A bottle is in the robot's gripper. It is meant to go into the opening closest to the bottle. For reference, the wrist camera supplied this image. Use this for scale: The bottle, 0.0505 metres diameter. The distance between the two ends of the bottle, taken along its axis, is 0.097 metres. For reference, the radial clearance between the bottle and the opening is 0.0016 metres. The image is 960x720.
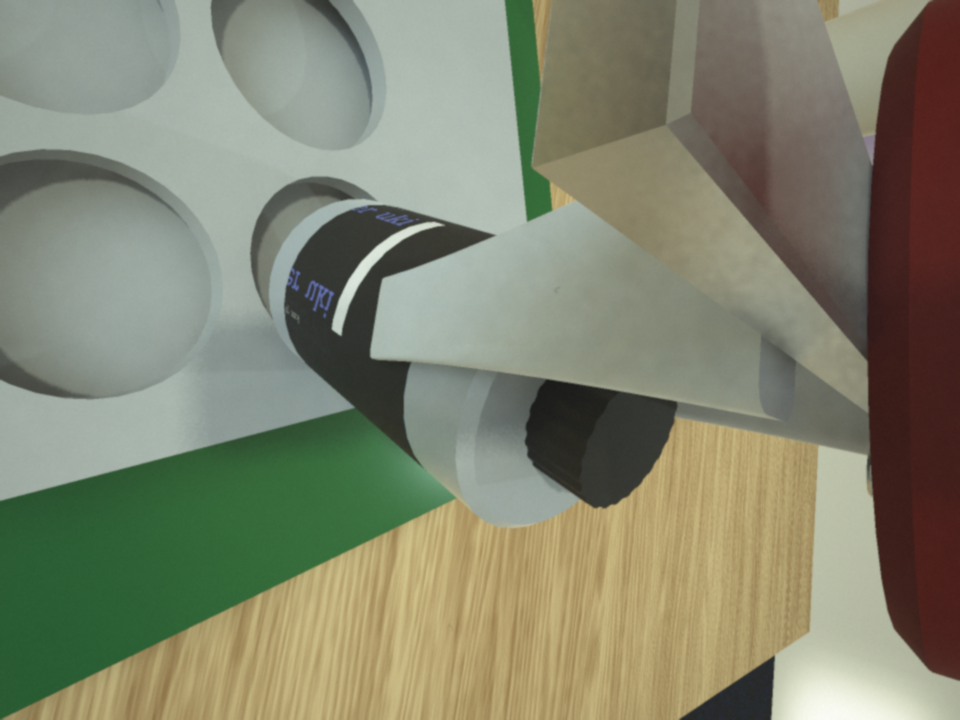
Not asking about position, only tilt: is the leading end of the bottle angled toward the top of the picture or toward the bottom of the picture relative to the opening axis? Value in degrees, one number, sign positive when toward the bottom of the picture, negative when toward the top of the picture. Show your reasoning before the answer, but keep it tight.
Leading end at (355, 288)
50 mm back along its center line: (459, 345)
If it were straight, that would be at (479, 267)
The difference has a component of 71.0 px toward the bottom of the picture
At about 4.47 px/mm, that's 71.0 / 4.47 = 15.9 mm
Its tail end leans asin(15.9 / 50) = 19° that way, so its leading end points toward the top of the picture
=> -19
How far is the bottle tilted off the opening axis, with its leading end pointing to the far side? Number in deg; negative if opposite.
10
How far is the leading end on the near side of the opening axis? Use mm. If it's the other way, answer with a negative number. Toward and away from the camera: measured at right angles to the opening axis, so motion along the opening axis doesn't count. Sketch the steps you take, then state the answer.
Leading end at (355, 288), opening at (340, 267)
Gap along the axis ≈ 9.5 mm
Pushed straight in, it lands at (338, 291)
Its miss has a component of 7.7 px to the near side
Scale that way ≈ 2.88 px/mm
Offset = 7.7 / 2.88 = 2.7 mm
=> 2.7
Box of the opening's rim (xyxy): [250, 176, 410, 355]
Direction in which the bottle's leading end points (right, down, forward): [-0.64, -0.35, 0.69]
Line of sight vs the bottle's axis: 31°
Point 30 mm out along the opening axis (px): (400, 253)
